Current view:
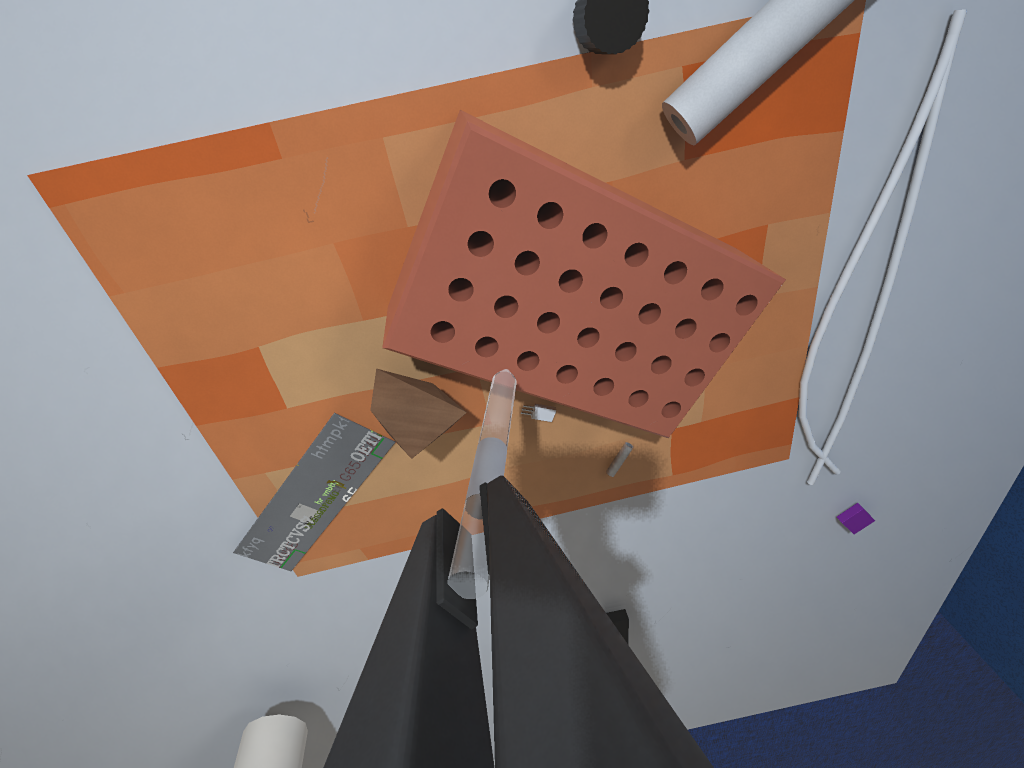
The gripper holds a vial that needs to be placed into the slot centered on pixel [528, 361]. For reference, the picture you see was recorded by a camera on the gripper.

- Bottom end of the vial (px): (506, 371)
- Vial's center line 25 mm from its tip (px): (499, 406)
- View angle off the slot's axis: 32°
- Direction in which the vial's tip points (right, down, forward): [0.08, -0.50, 0.86]
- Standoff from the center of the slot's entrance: 29.7 mm
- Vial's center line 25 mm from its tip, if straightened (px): (515, 408)
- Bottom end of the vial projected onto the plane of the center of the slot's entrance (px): (496, 336)
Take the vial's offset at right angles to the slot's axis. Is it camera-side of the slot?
Yes.
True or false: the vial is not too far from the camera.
True
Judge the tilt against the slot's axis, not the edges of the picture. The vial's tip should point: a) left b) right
a
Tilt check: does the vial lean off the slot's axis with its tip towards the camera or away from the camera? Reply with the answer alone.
Away
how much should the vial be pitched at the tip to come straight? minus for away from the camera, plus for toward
+6°
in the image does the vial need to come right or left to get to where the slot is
right
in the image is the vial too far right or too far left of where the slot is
too far left
